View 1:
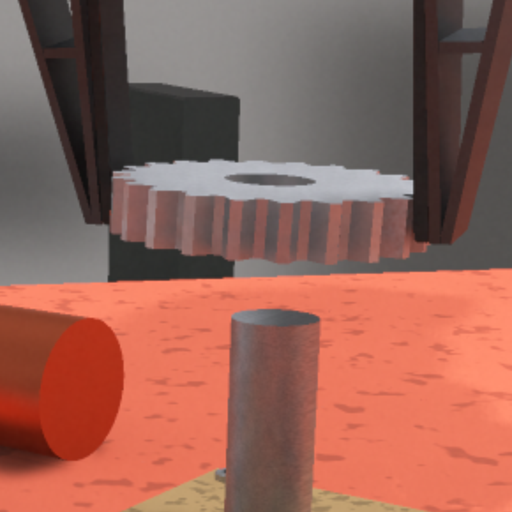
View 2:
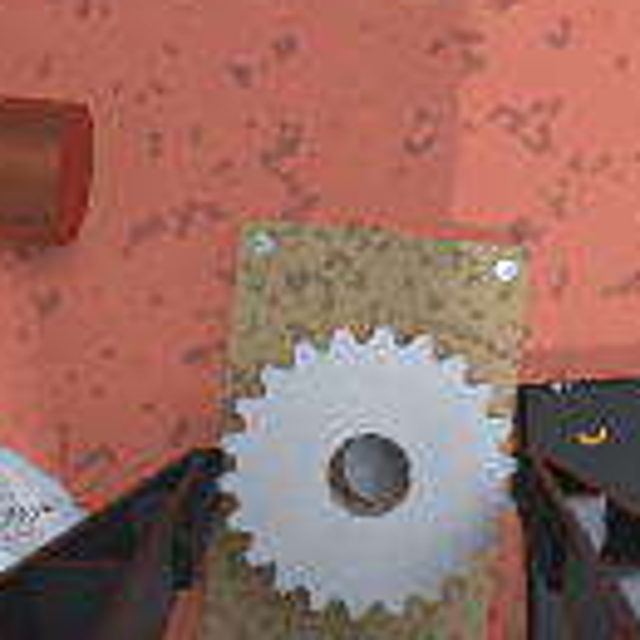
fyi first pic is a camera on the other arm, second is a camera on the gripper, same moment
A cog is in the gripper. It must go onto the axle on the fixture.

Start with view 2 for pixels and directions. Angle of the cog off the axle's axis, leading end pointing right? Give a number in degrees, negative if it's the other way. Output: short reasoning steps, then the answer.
Leading end at (366, 466)
10 mm back along its center line: (370, 477)
If it were straight, that would be at (367, 476)
The difference has a component of 2.5 px right
At about 6.19 px/mm, that's 2.5 / 6.19 = 0.4 mm
Its rear end leans asin(0.4 / 10) = 2° that way, so its leading end points left
Answer: -2
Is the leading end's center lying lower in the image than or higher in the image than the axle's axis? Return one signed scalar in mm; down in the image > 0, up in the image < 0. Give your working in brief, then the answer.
Leading end at (366, 466), axle at (381, 466)
Gap along the axis ≈ 12.6 mm
Pushed straight on, it lands at (364, 454)
Its miss has a component of 11.7 px up in the image
Scale that way ≈ 5.4 px/mm
Offset = 11.7 / 5.4 = 2.2 mm
Answer: -2.2
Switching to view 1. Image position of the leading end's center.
(265, 234)
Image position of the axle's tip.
(275, 317)
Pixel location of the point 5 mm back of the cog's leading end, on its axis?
(268, 203)
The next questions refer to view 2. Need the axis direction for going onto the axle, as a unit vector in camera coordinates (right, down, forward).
[-0.01, -0.01, 1.00]
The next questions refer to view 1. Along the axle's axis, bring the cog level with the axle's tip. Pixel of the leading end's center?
(262, 313)
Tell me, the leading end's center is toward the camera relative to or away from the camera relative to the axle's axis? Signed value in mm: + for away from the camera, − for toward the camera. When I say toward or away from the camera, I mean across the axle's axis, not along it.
3.1
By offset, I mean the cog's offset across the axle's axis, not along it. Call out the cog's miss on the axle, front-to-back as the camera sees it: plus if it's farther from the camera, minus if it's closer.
+3.1 mm
